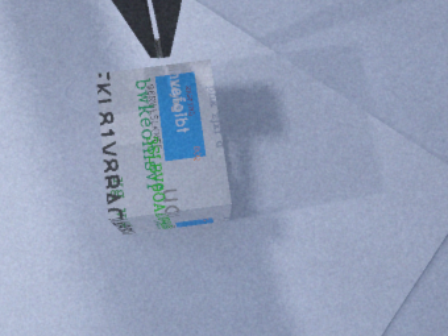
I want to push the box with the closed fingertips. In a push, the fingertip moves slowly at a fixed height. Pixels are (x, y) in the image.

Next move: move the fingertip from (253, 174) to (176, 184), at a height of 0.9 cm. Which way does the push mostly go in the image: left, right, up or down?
left

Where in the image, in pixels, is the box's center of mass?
(165, 150)

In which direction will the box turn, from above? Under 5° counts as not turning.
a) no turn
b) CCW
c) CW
c
